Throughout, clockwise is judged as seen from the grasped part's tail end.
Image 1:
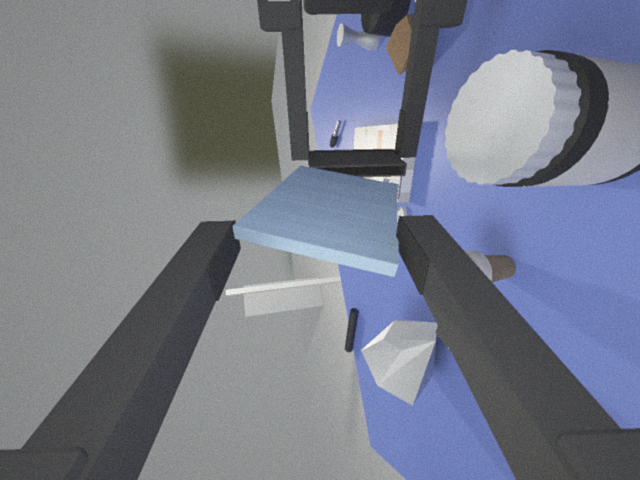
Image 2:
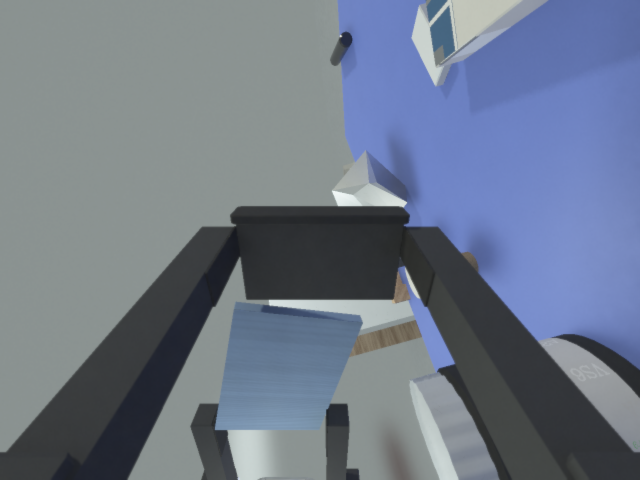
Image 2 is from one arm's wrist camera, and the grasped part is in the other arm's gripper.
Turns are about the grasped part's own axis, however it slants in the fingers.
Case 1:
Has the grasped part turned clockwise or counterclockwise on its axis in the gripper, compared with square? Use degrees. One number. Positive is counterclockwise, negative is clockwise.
-8.4

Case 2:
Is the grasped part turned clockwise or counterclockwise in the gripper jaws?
clockwise

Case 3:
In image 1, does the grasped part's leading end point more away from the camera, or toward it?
away
